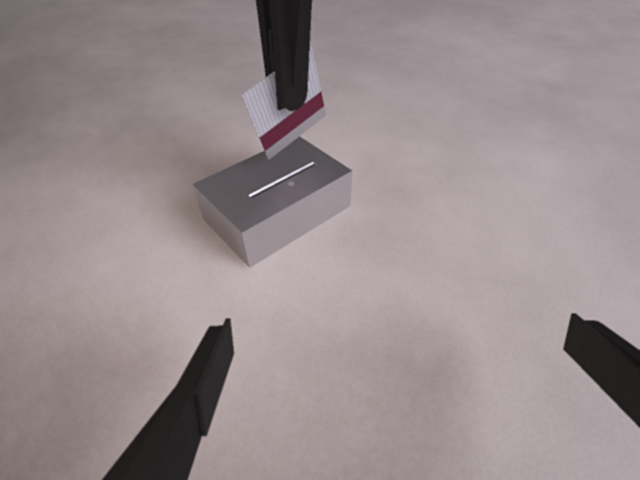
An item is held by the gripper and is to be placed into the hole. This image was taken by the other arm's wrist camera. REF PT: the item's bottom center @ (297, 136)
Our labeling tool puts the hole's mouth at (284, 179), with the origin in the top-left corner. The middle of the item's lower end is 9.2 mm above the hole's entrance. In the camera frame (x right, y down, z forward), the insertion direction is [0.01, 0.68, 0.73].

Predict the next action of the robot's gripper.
Tilt the item's upper end 11° to the right and 11° away from the viewer, pivoting on its bottom. Move the item 5.6 mm to the left and 10.9 mm toward the viewer. Then push it straight in.
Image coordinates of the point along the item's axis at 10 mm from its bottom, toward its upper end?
(290, 113)
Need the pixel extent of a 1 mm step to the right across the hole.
3.0
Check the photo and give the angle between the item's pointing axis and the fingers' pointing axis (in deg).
15
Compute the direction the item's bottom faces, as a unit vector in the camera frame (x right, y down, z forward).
[0.18, 0.51, 0.84]
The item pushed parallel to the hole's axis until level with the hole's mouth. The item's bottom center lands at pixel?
(299, 159)
